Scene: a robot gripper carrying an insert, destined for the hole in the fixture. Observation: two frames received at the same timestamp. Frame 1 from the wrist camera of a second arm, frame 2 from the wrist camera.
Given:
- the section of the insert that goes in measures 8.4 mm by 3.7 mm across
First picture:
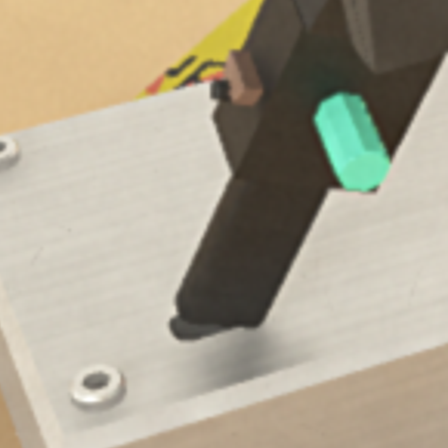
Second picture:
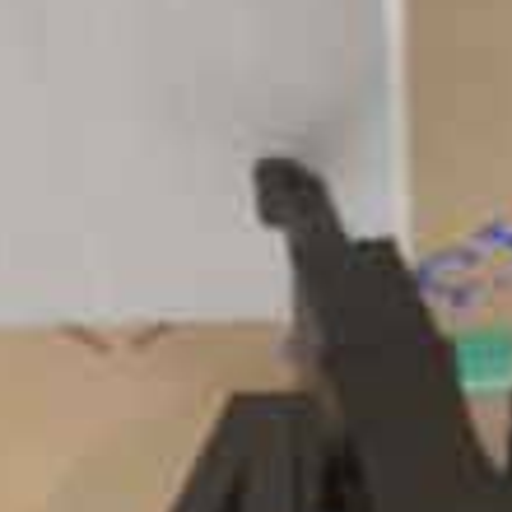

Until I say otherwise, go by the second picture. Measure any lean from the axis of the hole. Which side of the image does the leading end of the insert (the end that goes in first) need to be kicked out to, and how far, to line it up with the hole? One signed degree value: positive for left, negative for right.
-9.1°
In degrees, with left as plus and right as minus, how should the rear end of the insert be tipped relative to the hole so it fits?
+9.1°
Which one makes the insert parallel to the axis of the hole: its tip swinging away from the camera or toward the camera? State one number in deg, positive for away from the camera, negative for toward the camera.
-24.4
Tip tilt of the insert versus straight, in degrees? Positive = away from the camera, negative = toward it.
+24.4°
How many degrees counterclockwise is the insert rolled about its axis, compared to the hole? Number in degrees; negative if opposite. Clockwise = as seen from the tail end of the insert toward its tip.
-3.5
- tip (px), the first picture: (218, 312)
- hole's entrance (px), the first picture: (219, 317)
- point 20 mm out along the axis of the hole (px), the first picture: (192, 132)
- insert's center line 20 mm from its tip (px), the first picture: (298, 143)
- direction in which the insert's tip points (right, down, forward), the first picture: [-0.39, 0.74, 0.54]
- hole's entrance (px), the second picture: (280, 194)
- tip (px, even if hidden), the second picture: (305, 217)
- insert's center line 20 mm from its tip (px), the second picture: (347, 326)
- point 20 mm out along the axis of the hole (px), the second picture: (273, 385)
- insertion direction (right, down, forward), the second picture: [-0.02, -0.82, 0.58]
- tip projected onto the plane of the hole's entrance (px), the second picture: (305, 197)
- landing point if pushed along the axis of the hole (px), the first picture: (221, 332)
